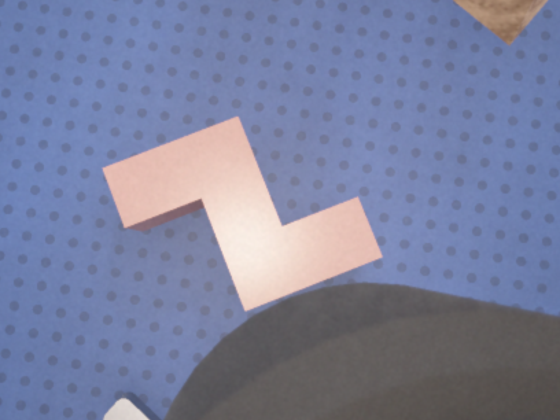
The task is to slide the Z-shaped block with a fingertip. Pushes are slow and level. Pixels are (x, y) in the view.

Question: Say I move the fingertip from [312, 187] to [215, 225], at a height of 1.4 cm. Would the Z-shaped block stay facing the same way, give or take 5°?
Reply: Yes.

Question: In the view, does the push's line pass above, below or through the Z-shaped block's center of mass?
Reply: Through it

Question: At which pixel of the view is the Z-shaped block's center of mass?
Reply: [242, 215]

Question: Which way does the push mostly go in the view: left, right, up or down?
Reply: left
